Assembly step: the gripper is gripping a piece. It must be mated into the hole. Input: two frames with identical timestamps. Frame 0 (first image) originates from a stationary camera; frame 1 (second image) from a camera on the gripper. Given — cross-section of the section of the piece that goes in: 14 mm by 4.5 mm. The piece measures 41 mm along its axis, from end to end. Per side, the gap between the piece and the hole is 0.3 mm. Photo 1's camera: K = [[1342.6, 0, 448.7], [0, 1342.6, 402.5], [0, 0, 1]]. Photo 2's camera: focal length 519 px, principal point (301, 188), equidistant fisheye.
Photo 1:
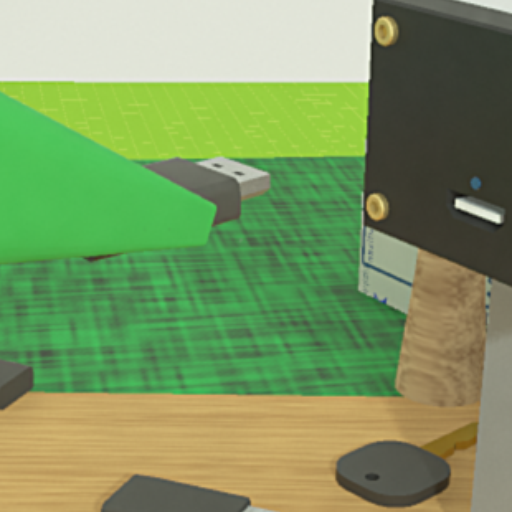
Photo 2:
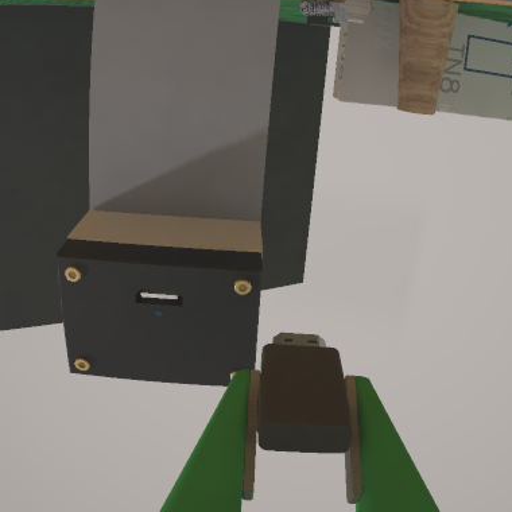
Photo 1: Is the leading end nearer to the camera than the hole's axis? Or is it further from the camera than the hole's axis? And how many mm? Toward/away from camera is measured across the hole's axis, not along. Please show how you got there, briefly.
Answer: Photo 1: leading end at (246, 176), hole at (474, 211)
Photo 2: leading end at (298, 340), hole at (158, 297)
Let g be the gap along the axis, d the offset away from photo 1's camera, and s the offset downward in photo 1
s ≈ -14.8 mm
In photo 1 it looks 40.4 mm out along the axis: 0.72 g + 0.69 d + 0.03 s = 40.4
In photo 2 it looks 0.4 mm out along the axis: 0.5 g - 0.53 d - 0.68 s = 0.4
Solving: g = 20.6 mm, d = 37.7 mm
Answer: 37.7 mm further
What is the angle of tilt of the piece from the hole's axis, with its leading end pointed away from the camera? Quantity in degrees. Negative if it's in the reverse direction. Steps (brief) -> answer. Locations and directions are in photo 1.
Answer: If it were straight, the piece would be seen about 55° from end-on
It's seen about 52° from end-on
Its rear end leans 55 - 52 = 3° nearer to the camera, so its leading end points further from the camera
Answer: 3
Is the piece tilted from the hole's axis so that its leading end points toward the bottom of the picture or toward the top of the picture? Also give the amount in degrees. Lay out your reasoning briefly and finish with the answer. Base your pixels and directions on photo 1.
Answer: Leading end at (246, 176)
10 mm back along its center line: (204, 188)
If it were straight, that would be at (201, 184)
The difference has a component of 4.2 px toward the bottom of the picture
At about 5.54 px/mm, that's 4.2 / 5.54 = 0.8 mm
Its rear end leans asin(0.8 / 10) = 5° that way, so its leading end points toward the top of the picture
Answer: 5° up
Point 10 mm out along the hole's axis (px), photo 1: (434, 221)
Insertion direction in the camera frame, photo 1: [0.71, -0.26, 0.65]
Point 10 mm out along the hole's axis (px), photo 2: (153, 314)
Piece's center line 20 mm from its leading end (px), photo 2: (301, 382)
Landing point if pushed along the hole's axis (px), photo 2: (292, 303)
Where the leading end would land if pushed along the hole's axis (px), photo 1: (330, 160)
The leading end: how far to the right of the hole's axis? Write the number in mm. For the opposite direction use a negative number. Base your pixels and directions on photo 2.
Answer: 40.3
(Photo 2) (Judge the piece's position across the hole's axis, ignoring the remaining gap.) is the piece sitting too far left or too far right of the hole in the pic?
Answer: too far right
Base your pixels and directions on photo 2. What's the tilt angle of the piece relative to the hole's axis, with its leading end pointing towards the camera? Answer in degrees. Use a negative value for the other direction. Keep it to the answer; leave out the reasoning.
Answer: -3
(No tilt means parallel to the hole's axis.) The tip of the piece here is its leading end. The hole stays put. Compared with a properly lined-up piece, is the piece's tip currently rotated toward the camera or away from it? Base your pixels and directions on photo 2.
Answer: The tip is rotated 3° away from the camera.
